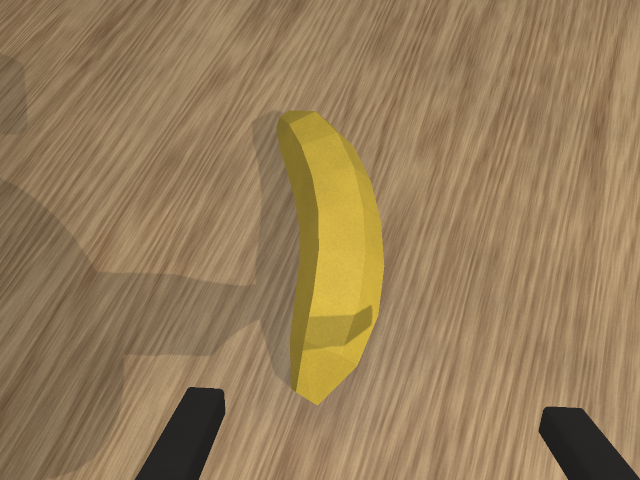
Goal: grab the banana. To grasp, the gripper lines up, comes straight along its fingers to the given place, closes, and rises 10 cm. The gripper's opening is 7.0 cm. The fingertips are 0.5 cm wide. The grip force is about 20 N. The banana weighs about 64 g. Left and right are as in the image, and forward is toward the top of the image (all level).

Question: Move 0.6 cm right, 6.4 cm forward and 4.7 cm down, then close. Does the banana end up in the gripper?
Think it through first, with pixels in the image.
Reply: Open fingertips: (286, 229) and (462, 234)
Their height above the table: 1.3 cm
Way in: clear.
The fingers overlap it by 2.2 cm from their tips.
Width at the pads: 3.2 cm
Once gripped, the pads press on it about 5° from head-on.
Weight: about 64 g
Center of mass: (329, 227)
The pads can hold that.
Answer: Yes

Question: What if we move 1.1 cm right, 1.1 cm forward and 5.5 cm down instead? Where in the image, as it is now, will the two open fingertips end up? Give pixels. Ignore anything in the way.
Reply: (296, 369) and (489, 379)

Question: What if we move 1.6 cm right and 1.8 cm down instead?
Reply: (303, 401) and (569, 415)

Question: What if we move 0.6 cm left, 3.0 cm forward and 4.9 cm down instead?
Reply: (251, 314) and (440, 323)

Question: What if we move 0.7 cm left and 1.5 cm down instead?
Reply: (212, 401) and (481, 416)

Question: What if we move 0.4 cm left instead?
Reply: (206, 401) and (519, 418)
